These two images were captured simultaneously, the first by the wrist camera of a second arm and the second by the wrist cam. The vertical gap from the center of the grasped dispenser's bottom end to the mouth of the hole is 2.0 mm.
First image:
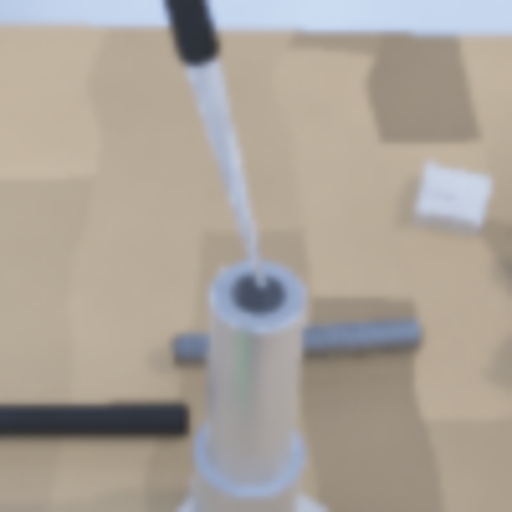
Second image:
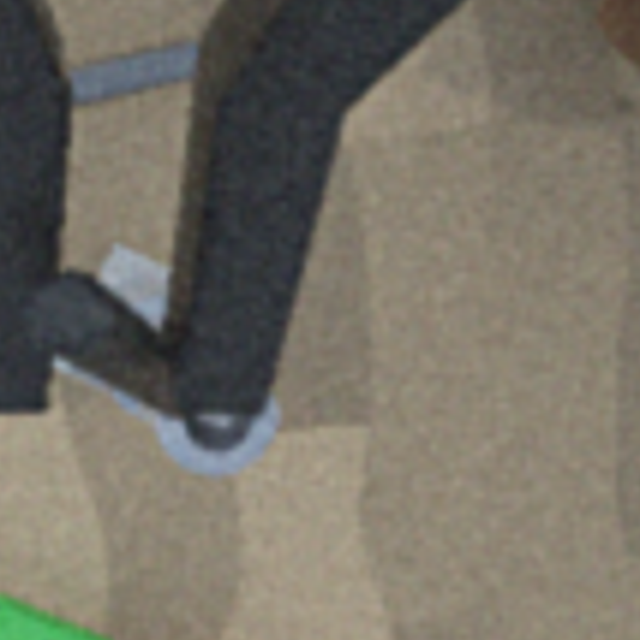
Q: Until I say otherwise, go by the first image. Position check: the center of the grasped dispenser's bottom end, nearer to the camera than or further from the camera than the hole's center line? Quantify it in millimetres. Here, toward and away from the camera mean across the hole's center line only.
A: 0.1 mm further
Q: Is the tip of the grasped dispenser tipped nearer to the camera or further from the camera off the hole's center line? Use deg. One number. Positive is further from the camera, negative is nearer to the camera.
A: -19
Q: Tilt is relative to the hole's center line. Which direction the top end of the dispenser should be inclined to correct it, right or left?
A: It should be inclined to the right.
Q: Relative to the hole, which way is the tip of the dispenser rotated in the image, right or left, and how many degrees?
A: Right, 17 degrees
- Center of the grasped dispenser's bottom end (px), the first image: [262, 284]
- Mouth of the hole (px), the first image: [258, 293]
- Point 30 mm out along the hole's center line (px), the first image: [266, 151]
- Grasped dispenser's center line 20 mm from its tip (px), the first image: [230, 169]
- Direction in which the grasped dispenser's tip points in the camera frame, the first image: [0.26, 0.93, 0.27]
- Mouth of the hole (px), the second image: [218, 418]
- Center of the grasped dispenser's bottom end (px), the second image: [226, 421]
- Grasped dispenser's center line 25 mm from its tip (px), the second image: [197, 401]
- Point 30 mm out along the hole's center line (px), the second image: [270, 480]
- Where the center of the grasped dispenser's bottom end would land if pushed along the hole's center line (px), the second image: [222, 417]
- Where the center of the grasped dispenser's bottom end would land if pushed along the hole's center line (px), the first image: [261, 293]
